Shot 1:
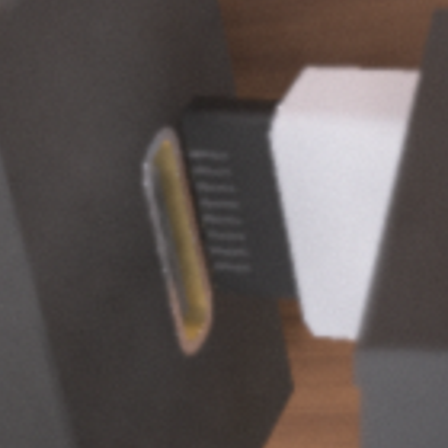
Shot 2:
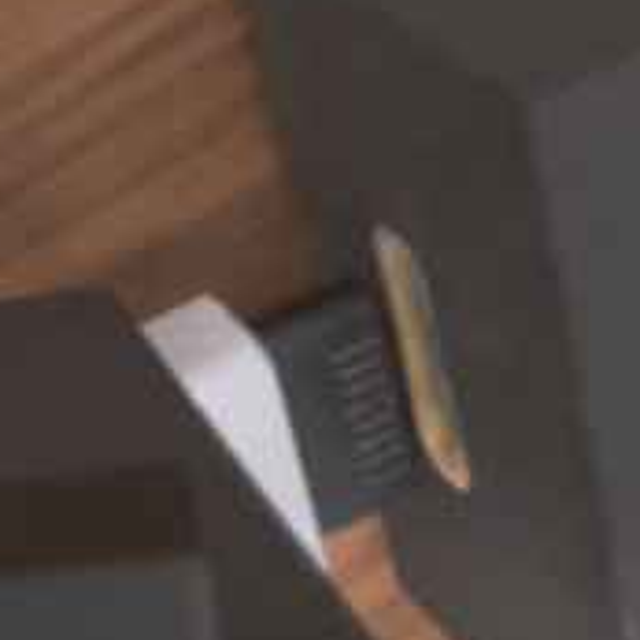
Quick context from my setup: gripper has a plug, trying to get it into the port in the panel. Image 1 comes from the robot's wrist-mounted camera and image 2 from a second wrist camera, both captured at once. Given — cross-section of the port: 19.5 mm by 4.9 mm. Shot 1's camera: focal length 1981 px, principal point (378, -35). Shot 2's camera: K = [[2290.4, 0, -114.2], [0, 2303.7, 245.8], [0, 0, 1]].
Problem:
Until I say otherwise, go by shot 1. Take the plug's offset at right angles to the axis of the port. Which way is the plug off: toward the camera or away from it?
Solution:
Away from the camera, 0.8 mm.
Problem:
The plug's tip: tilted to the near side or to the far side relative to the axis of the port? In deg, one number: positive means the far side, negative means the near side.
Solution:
0
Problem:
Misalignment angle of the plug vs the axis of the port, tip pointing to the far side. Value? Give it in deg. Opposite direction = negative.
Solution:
0
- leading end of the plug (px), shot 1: (207, 196)
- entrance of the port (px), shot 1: (178, 242)
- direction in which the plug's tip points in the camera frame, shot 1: [-0.94, -0.02, 0.34]
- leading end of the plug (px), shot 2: (384, 384)
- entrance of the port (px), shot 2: (421, 359)
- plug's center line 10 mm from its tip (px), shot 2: (263, 442)
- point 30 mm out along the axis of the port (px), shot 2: (45, 536)
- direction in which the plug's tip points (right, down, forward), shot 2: [0.90, -0.41, 0.13]
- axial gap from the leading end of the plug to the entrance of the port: 2.0 mm
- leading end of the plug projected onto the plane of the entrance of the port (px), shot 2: (408, 373)
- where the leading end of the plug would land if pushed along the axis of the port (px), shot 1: (186, 194)
